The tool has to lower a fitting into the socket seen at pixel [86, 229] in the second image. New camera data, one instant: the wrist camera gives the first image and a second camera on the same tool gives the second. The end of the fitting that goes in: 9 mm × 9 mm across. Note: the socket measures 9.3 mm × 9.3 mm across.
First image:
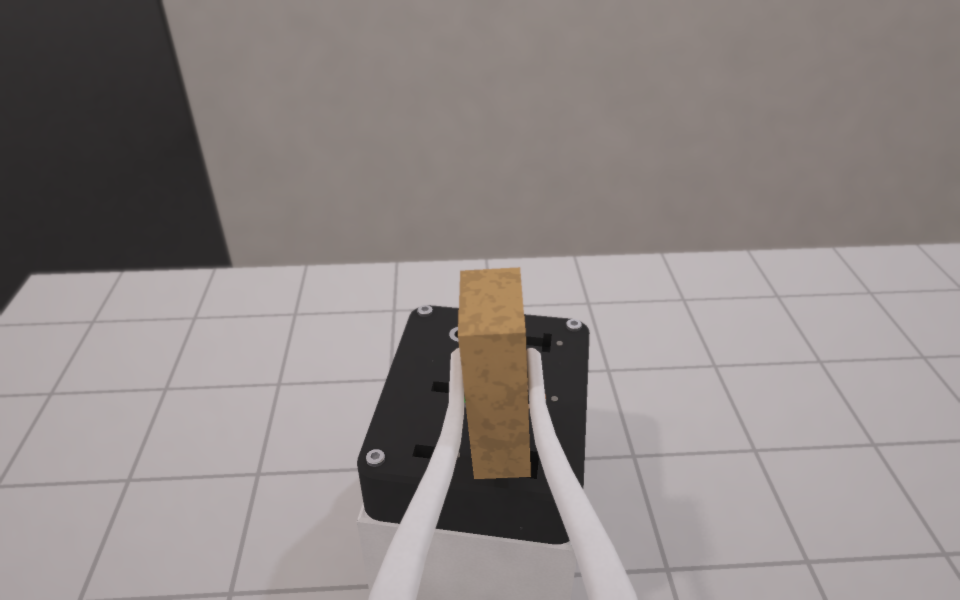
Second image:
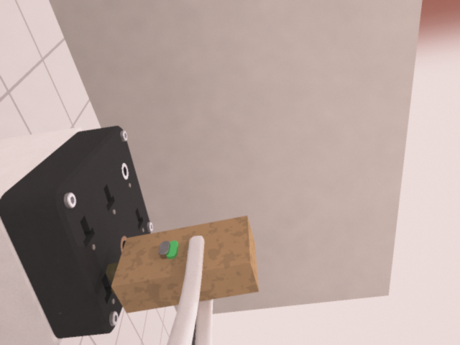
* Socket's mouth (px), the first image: (430, 452)
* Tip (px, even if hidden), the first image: (502, 456)
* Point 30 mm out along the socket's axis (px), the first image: (425, 373)
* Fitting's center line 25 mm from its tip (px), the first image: (497, 389)
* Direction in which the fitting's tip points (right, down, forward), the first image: [0.07, 0.79, 0.61]
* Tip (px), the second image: (111, 276)
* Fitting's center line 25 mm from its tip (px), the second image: (176, 265)
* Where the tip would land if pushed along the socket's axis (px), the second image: (101, 277)
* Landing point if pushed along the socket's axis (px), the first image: (501, 465)
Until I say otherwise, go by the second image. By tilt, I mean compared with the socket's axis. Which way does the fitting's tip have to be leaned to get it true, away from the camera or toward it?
Toward
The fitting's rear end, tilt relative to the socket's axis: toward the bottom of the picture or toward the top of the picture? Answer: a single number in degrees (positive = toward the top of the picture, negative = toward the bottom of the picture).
3
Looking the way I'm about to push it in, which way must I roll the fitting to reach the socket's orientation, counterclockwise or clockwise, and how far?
Clockwise, 9°.
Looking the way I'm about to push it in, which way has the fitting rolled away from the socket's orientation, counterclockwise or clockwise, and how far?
Counterclockwise, 9°.
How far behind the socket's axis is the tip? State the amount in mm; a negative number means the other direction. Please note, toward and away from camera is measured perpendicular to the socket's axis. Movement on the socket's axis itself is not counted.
9.8
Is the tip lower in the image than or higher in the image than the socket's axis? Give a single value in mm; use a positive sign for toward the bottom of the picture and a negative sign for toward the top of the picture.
17.7
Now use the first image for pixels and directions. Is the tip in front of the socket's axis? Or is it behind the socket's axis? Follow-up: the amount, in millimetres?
In front, 4.9 mm
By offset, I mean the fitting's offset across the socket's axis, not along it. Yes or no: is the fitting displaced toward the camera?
Yes
